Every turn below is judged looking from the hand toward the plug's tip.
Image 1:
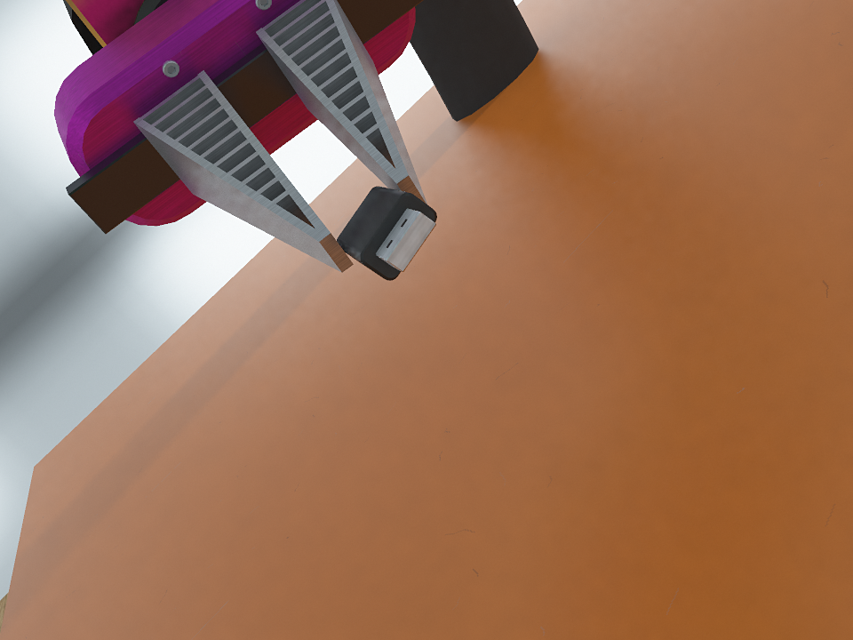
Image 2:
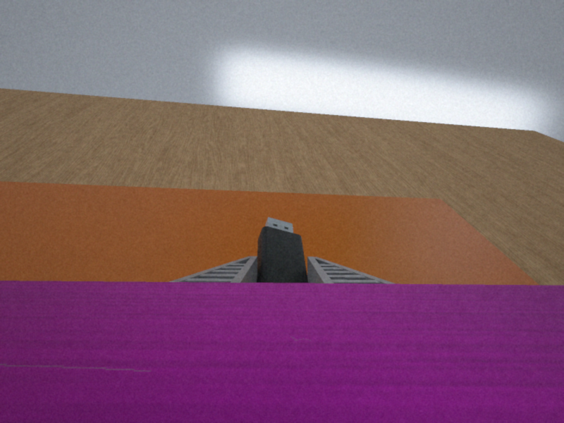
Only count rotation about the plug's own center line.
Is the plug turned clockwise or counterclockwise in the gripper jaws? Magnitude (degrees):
18 deg clockwise
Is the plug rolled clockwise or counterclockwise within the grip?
clockwise
